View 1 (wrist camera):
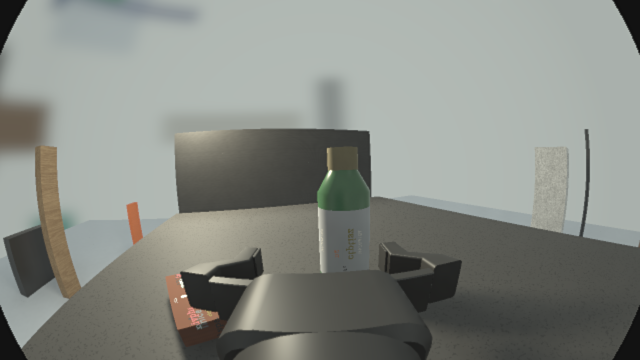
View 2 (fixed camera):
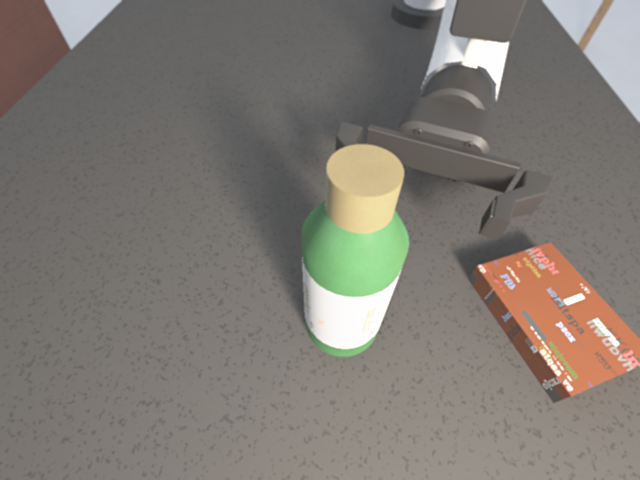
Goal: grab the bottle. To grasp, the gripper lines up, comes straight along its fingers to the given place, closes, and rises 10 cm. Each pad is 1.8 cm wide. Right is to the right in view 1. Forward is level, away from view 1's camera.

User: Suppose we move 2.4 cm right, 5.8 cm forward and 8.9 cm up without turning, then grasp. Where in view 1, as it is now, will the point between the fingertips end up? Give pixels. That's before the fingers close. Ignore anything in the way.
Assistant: (343, 133)

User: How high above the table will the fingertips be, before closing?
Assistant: 14.6 cm

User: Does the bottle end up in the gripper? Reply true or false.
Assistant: false
